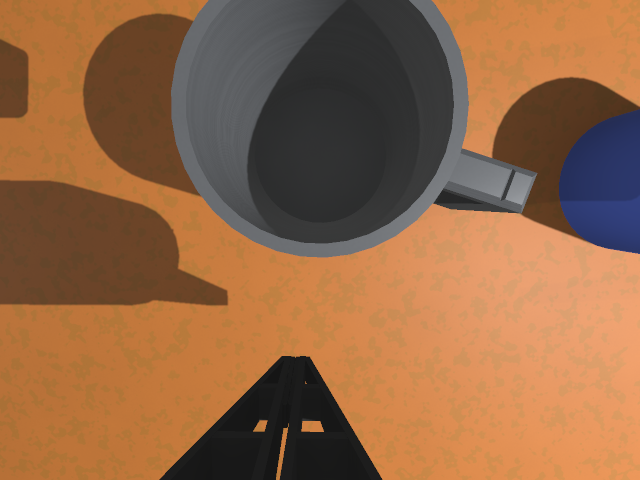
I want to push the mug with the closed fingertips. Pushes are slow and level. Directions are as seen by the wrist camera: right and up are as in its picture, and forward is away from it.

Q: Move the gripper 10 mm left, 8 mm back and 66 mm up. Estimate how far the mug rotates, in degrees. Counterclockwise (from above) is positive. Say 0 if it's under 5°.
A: -18
